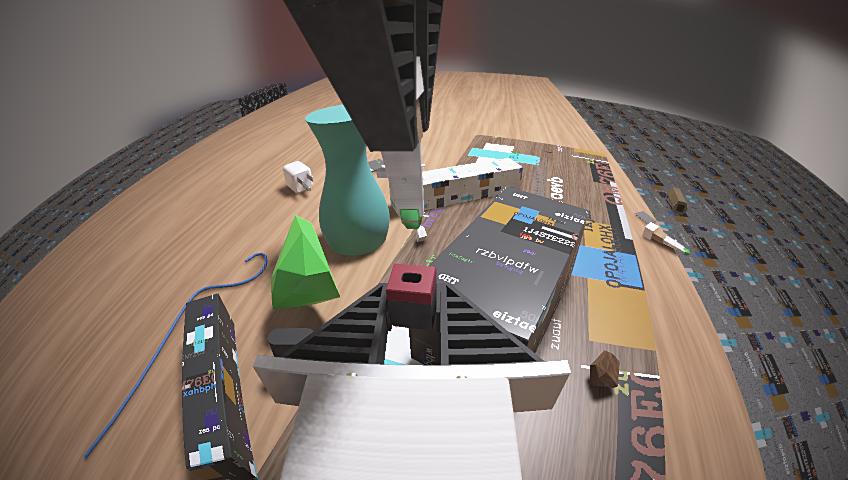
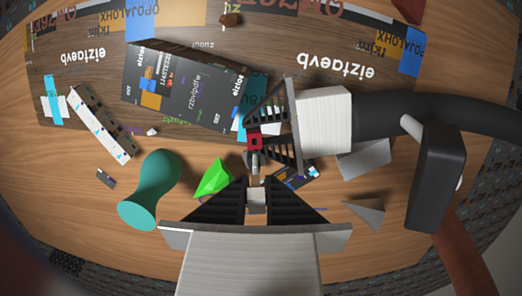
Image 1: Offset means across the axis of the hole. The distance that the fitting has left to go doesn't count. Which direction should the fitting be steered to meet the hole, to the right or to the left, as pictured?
It should be steered to the left.
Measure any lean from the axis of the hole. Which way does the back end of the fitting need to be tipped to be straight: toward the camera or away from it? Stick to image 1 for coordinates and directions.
The back end needs to be tipped toward the camera.
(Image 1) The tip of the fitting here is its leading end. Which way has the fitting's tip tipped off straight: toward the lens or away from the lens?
Toward the lens, by 4°.
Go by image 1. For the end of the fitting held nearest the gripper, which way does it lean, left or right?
left
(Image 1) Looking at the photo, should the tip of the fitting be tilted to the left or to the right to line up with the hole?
To the left.
